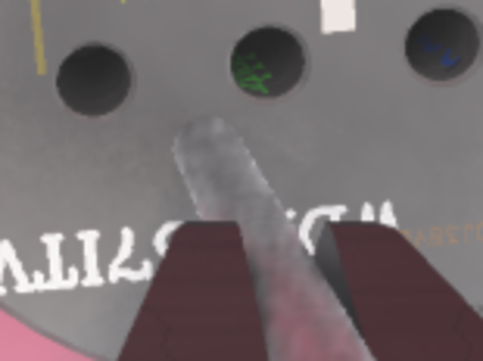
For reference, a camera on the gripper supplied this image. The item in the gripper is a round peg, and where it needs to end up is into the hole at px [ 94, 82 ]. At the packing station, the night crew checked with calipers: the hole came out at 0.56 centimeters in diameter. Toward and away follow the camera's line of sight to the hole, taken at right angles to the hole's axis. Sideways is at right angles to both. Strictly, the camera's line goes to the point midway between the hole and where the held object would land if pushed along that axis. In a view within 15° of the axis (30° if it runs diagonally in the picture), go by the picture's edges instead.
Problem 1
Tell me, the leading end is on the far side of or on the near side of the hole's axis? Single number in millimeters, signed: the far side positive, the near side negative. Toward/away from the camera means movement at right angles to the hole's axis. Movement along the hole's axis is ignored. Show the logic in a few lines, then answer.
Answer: Leading end at [206, 146], hole at [94, 82]
Gap along the axis ≈ 0.2 mm
Pushed straight in, it lands at [206, 146]
Its miss has a component of 100.9 px to the far side
Scale that way ≈ 12.63 px/mm
Offset = 100.9 / 12.63 = 8.0 mm
Answer: 8.0
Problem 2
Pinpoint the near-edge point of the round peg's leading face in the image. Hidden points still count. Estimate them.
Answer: [194, 117]
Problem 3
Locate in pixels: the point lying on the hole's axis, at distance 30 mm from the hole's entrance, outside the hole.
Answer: [145, 254]
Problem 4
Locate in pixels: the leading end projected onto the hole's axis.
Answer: [94, 83]
